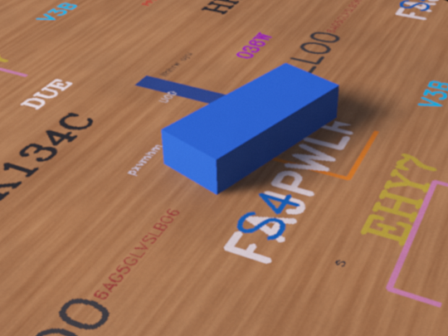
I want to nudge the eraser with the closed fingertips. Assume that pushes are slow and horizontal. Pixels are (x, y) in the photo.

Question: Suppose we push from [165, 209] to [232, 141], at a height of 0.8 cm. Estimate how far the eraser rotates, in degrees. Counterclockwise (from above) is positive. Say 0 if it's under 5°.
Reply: 0
